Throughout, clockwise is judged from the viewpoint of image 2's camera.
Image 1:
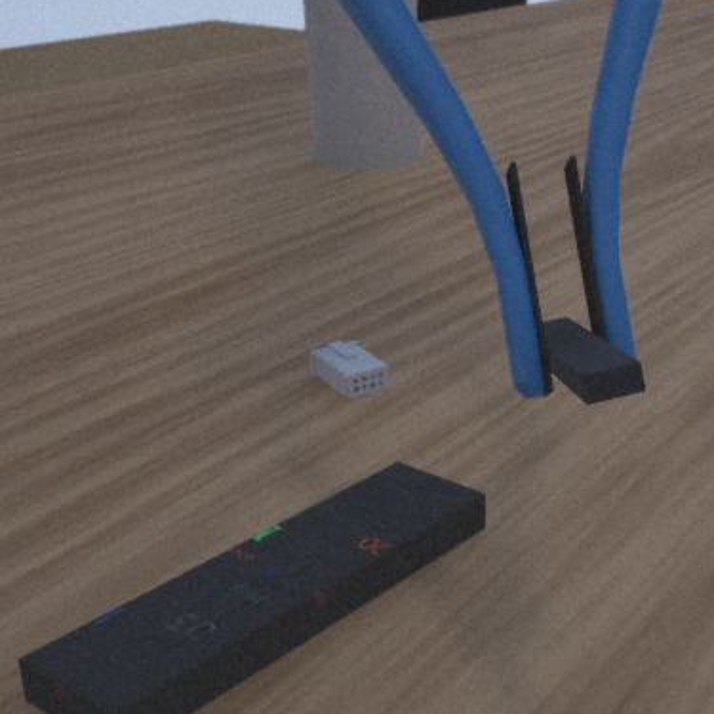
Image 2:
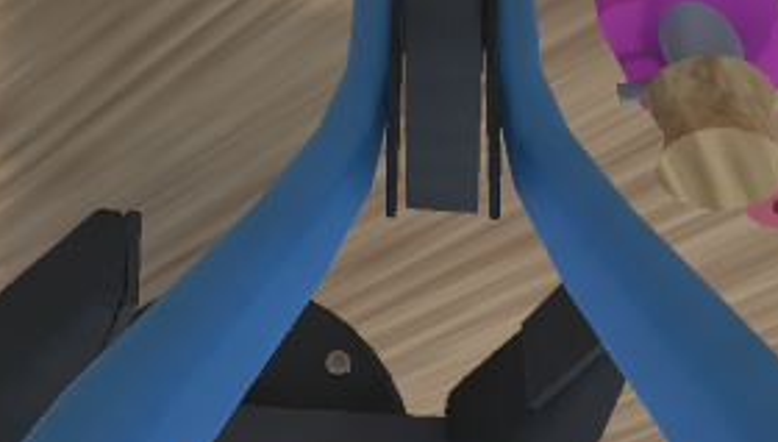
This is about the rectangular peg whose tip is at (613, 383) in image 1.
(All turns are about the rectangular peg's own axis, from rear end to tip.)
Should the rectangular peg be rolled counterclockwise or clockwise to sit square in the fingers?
counterclockwise
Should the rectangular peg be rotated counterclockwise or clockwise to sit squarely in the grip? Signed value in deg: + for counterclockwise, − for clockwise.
4
